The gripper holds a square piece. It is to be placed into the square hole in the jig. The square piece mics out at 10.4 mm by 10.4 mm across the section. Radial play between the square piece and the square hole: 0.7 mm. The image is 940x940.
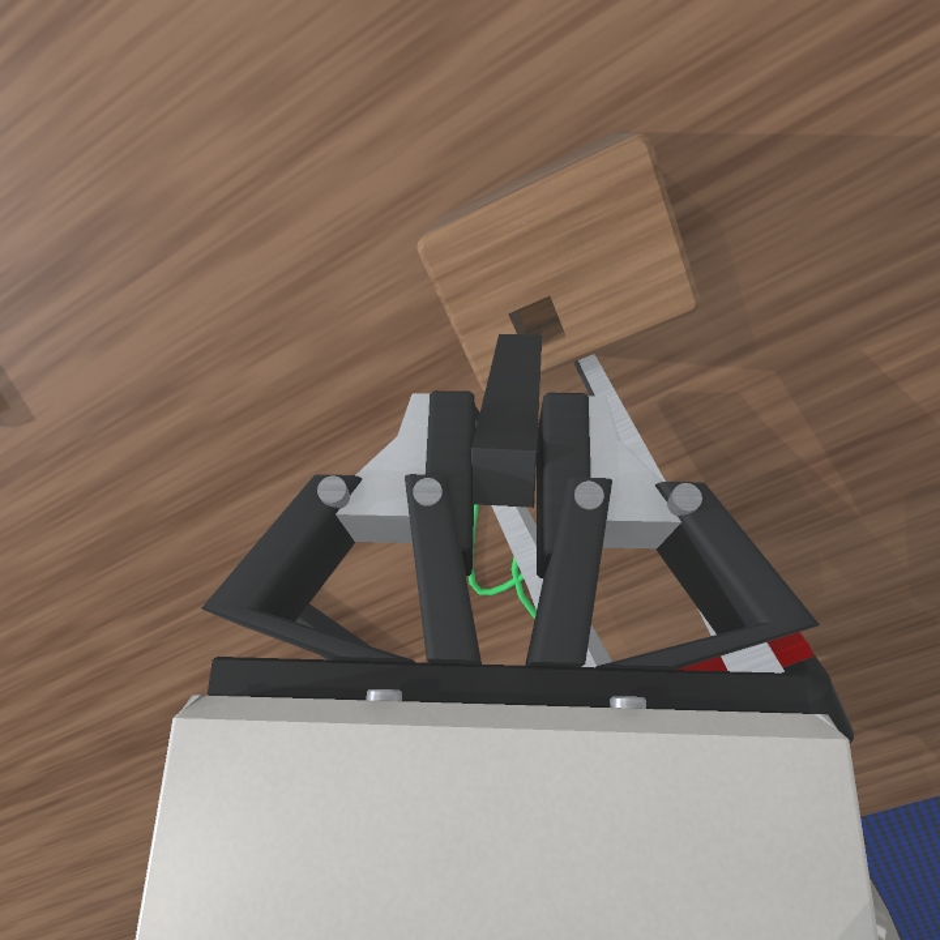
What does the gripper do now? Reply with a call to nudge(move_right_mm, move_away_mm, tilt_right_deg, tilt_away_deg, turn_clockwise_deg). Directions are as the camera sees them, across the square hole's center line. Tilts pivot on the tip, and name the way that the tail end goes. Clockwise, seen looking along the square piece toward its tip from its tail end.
nudge(4.6, -2.6, 2, -1, -25)
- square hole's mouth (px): (537, 325)
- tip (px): (519, 355)
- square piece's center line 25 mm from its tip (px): (514, 391)
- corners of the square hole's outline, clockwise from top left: (508, 313), (549, 295), (566, 336), (525, 353)
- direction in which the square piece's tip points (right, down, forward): [0.10, -0.46, 0.88]

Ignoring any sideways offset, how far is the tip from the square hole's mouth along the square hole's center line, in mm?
Unclear when looking along the axis: probably 6 to 26 mm. A side view would help.
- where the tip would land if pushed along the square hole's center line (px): (520, 335)
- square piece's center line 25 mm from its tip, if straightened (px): (518, 390)
